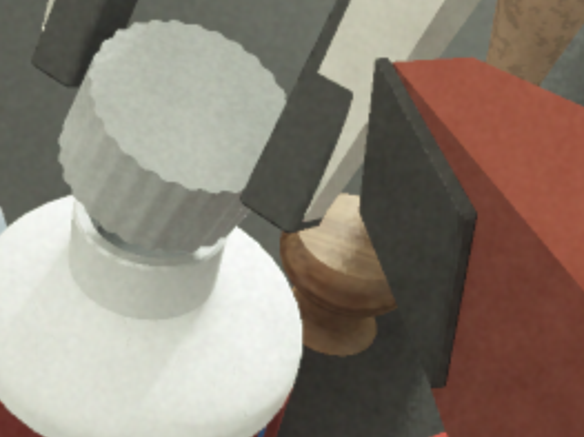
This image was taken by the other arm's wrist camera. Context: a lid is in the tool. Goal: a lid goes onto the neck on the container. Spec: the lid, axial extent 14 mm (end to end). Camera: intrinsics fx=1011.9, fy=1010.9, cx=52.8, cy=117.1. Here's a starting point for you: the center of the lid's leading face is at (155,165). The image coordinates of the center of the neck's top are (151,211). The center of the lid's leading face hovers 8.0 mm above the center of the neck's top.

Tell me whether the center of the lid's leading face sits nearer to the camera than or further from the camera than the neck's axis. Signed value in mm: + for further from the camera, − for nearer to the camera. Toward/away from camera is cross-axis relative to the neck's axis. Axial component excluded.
0
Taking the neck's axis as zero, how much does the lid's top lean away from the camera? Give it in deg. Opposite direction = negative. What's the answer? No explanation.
-11
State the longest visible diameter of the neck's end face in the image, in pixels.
151 px
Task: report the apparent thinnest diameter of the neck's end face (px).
102 px
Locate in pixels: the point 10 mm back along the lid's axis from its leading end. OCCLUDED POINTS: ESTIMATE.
(181,121)
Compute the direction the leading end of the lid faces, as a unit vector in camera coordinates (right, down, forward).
[-0.26, 0.59, 0.76]
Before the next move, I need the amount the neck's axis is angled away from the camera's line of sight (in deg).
47°
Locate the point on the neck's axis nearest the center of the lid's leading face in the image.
(159,167)
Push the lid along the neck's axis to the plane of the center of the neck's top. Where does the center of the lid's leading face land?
(147,208)
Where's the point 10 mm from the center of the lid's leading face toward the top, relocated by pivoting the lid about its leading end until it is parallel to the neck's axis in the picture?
(165,106)
